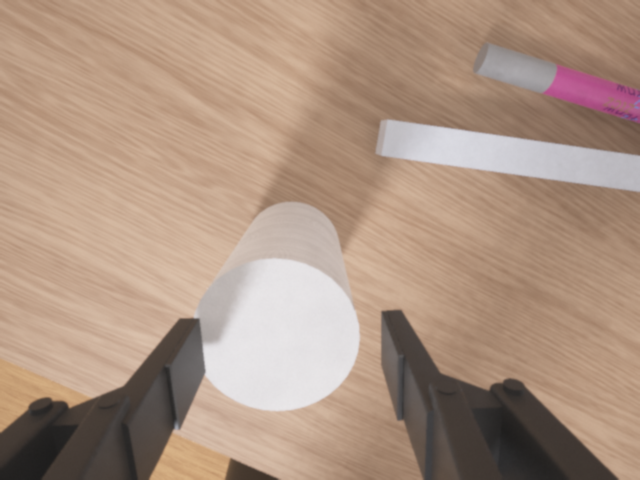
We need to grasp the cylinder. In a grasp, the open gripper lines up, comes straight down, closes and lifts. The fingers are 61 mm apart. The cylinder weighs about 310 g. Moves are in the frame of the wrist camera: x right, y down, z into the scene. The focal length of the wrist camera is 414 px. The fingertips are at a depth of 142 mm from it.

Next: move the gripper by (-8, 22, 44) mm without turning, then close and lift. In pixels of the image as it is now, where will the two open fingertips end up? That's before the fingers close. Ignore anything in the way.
(212, 369) and (348, 364)

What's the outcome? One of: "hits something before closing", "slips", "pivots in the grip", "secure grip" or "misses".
slips

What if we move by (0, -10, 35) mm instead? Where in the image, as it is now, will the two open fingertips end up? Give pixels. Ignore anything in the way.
(226, 301) and (368, 295)

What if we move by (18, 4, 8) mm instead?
(259, 349) and (426, 342)

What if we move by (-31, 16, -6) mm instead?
(102, 399) and (288, 392)

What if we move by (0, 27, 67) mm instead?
(241, 365) and (361, 360)

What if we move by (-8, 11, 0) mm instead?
(180, 377) and (358, 370)

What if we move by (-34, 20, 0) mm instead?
(104, 404) and (282, 397)

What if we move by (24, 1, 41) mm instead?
(284, 323) and (422, 317)
